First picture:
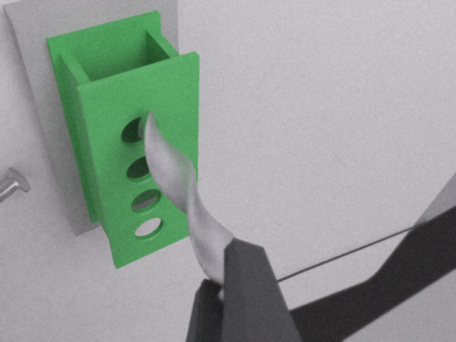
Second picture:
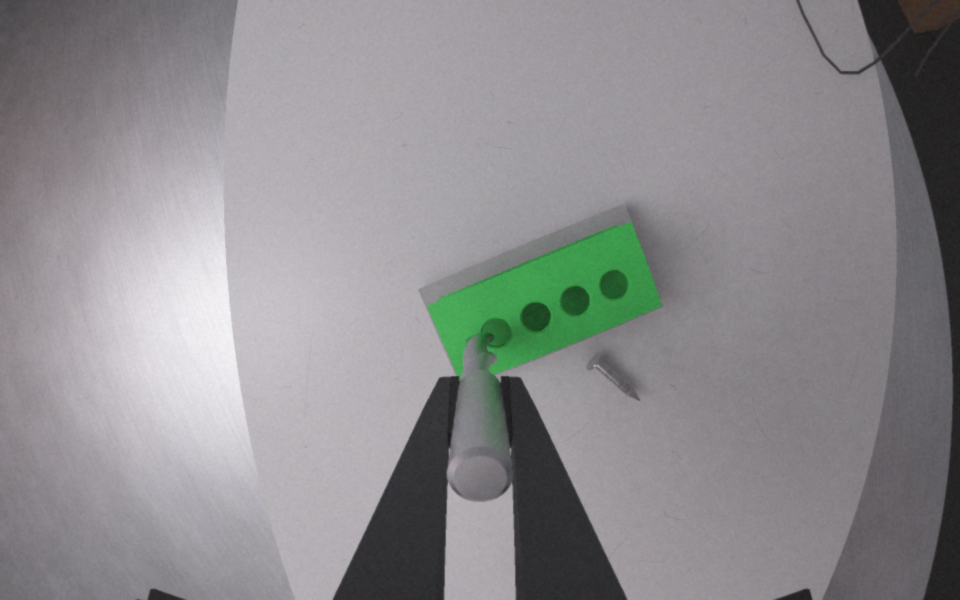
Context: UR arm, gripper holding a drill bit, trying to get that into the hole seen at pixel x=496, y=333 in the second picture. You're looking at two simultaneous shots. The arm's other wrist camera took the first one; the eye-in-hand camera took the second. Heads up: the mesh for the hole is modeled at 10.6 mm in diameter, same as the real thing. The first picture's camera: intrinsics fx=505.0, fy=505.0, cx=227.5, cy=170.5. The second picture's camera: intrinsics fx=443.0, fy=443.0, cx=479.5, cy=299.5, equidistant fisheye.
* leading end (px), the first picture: (146, 124)
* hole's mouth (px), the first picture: (140, 133)
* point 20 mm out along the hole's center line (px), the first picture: (173, 180)
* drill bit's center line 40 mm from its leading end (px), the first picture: (214, 243)
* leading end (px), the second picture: (480, 339)
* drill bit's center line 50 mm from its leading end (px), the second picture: (480, 388)
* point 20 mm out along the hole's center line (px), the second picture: (493, 345)
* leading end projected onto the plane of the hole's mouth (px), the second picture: (480, 337)
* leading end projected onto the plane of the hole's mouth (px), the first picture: (140, 116)

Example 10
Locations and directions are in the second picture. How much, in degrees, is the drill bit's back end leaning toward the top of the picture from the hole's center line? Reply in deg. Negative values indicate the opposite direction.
-2

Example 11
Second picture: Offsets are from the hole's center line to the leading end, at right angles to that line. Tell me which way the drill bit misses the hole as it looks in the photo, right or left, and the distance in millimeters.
Left, 5.7 millimeters

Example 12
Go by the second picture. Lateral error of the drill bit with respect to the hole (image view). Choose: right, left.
Left

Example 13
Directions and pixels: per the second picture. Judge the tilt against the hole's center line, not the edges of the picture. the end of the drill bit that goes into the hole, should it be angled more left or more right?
right

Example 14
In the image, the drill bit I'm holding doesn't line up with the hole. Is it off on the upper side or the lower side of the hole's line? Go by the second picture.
lower

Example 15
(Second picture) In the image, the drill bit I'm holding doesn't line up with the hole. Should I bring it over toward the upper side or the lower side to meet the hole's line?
upper

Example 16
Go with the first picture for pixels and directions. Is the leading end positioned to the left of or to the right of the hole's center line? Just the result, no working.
right

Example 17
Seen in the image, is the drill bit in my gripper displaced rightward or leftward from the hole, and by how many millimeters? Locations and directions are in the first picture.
Rightward, 2.8 mm

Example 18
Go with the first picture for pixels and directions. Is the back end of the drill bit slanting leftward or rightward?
It slants leftward.

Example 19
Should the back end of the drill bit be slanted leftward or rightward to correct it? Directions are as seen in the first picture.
It should be slanted rightward.
